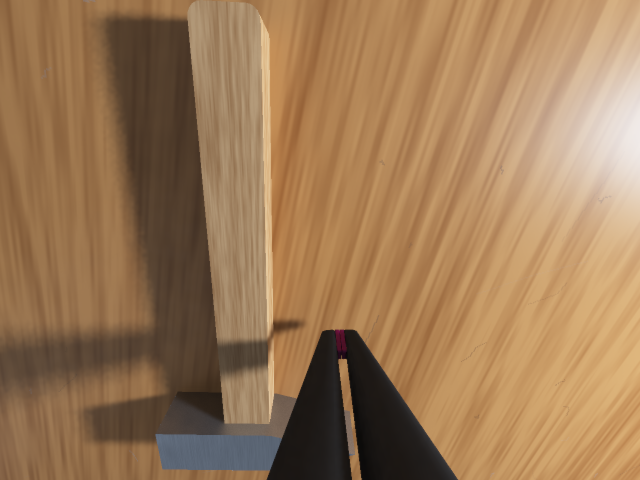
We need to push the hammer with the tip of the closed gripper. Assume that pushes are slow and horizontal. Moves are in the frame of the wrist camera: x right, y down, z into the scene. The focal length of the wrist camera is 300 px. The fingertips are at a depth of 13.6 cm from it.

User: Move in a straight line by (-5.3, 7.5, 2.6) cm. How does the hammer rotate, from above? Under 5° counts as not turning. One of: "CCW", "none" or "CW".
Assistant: CW

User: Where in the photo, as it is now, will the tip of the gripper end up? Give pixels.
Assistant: (237, 455)

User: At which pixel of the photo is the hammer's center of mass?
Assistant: (244, 414)

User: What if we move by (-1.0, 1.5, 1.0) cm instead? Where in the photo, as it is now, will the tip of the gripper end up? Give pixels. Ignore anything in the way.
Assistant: (316, 356)

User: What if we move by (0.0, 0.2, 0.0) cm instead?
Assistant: (339, 337)
